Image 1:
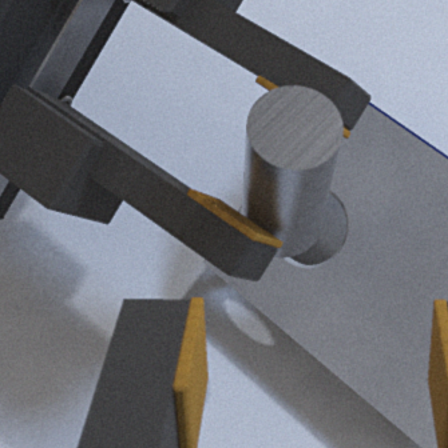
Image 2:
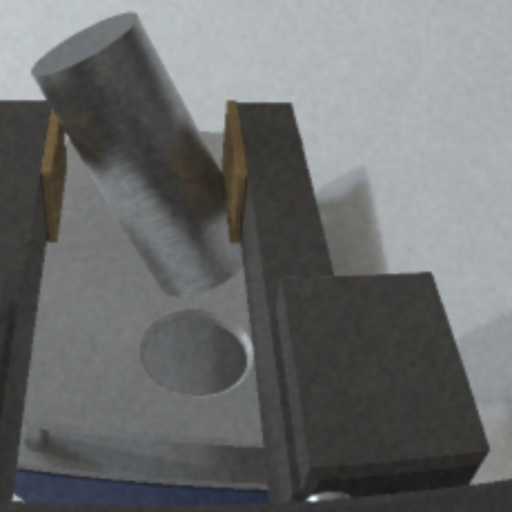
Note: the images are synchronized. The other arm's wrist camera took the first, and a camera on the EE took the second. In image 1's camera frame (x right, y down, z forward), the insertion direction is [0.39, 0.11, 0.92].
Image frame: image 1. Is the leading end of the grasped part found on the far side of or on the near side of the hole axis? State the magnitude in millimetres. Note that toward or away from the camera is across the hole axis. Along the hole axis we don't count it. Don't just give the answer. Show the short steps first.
Image 1: tip at (281, 220), hole at (309, 226)
Image 2: tip at (206, 260), hole at (196, 351)
Let g be the gap along the axis, d the offset away from image 1's camera, and s the offset downward in image 1
s ≈ 0.6 mm
In image 1 it looks 7.0 mm out along the axis: 0.4 g + 0.92 d = 7.0
In image 2 it looks 16.7 mm out along the axis: 0.62 g - 0.71 d + 0.32 s = 16.7
Solving: g = 23.6 mm, d = -2.6 mm
So: 2.6 mm to the near side
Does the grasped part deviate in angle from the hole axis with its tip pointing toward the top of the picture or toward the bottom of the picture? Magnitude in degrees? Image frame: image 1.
25° down
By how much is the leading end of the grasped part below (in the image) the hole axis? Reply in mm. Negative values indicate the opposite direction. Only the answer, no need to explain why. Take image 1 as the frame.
0.6
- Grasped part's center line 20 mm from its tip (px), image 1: (286, 184)
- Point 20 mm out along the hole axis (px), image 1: (278, 217)
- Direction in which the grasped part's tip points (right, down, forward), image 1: [-0.08, 0.40, 0.91]
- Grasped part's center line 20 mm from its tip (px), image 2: (156, 172)
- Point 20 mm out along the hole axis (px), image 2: (206, 284)
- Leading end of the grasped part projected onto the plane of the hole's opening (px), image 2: (195, 341)
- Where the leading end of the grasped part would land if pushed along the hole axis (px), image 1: (317, 231)
